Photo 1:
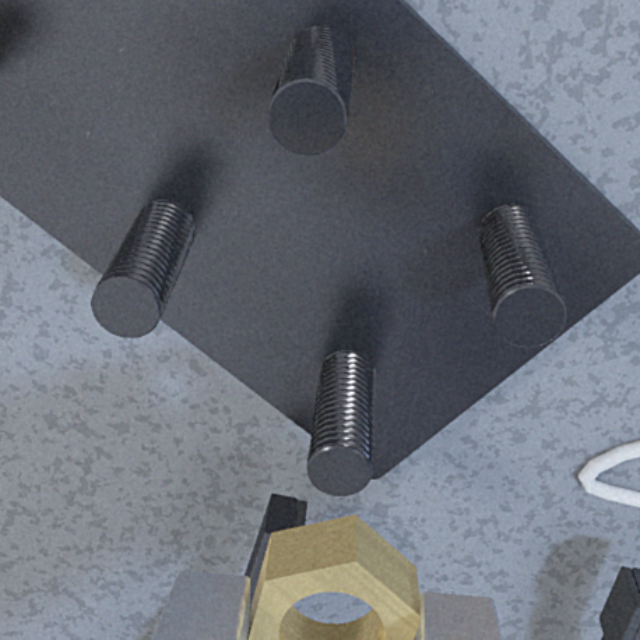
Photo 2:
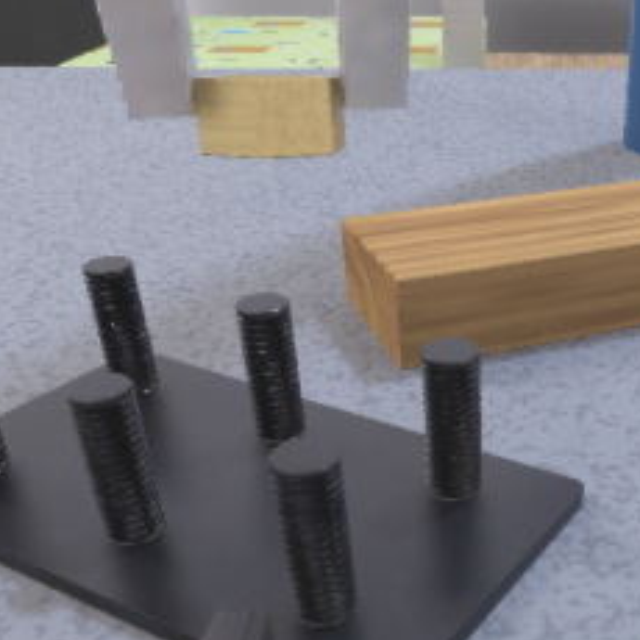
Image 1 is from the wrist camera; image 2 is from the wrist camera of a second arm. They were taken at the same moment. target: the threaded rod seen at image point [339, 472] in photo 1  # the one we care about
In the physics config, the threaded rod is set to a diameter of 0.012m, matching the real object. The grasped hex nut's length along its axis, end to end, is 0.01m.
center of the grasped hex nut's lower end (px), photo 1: [333, 583]
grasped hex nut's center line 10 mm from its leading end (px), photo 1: [331, 634]
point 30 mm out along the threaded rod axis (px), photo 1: [328, 600]
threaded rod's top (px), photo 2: [304, 453]
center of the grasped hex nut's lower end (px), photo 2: [276, 151]
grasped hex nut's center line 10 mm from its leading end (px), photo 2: [269, 78]
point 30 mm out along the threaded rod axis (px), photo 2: [281, 274]
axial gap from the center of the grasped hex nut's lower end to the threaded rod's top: 42.8 mm
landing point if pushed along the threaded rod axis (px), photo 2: [307, 404]
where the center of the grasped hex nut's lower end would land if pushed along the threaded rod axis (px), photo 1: [348, 395]

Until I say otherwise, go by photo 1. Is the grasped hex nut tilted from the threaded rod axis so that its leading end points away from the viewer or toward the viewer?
away

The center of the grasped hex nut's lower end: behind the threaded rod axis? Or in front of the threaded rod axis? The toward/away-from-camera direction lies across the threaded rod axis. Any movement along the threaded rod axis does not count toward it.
in front

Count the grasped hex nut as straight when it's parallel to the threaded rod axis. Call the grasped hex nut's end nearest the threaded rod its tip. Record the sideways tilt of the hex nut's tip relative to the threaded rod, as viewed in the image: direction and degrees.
Left, 2°

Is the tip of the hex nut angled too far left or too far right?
Too far left
